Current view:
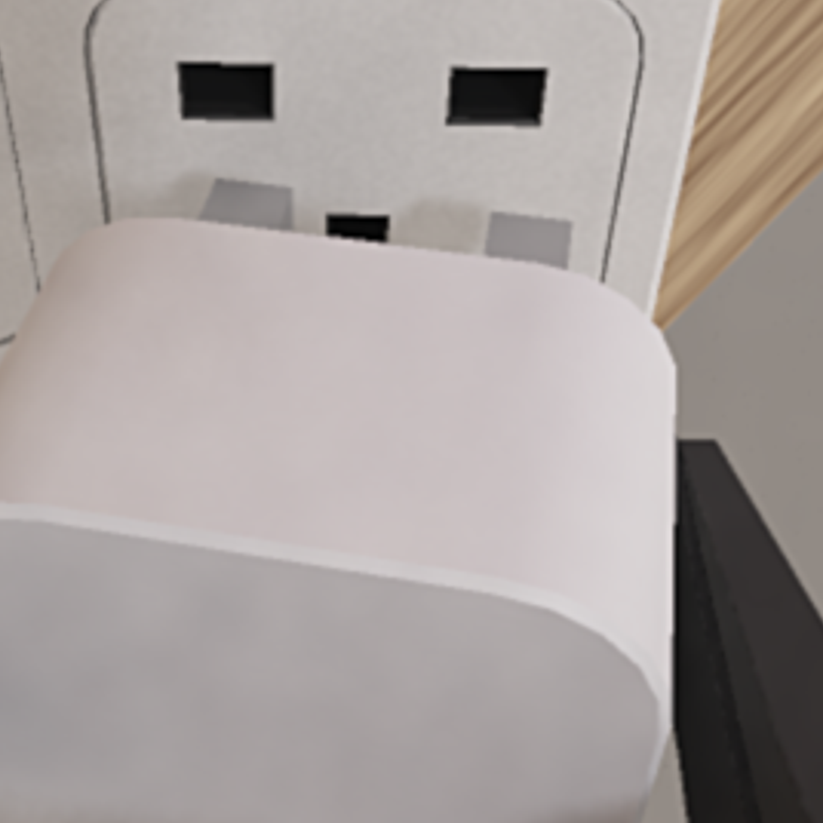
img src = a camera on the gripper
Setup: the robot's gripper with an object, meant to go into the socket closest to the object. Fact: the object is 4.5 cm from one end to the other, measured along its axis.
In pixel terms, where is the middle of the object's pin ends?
(386, 305)

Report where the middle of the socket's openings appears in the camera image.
(358, 189)

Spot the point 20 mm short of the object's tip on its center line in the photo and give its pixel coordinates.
(343, 479)

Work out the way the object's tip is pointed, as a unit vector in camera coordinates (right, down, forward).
[0.20, -0.65, 0.73]

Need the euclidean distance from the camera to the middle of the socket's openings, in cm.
12.1 cm

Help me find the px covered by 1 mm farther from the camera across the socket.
9.4

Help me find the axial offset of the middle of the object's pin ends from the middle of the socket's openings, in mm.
8.8

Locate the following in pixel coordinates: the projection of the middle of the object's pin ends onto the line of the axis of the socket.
(357, 253)

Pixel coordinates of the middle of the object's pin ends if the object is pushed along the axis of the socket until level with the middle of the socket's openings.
(386, 240)

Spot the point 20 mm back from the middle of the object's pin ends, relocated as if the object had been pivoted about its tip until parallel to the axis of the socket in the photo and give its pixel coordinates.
(387, 483)

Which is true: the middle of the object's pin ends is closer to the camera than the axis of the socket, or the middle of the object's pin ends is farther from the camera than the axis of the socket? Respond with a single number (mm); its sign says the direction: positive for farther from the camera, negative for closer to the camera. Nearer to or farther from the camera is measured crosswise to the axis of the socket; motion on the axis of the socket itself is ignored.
5.7

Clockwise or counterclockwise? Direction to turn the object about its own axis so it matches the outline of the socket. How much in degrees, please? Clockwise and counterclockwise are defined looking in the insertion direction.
0°

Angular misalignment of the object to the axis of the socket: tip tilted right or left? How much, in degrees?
9° right

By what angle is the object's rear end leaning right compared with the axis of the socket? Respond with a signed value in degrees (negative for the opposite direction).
-9

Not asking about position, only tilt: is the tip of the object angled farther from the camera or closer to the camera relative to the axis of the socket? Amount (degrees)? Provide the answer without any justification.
0°
